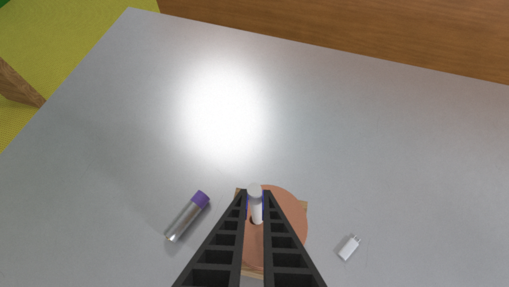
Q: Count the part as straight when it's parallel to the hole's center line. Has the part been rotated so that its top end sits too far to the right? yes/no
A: no
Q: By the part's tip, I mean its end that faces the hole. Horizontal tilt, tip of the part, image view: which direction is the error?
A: Right
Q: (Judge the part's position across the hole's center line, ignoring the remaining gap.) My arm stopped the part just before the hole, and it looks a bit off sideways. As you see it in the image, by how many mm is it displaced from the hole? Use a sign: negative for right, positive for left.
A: -2.7 mm
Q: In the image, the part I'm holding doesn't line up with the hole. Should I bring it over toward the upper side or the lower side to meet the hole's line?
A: upper
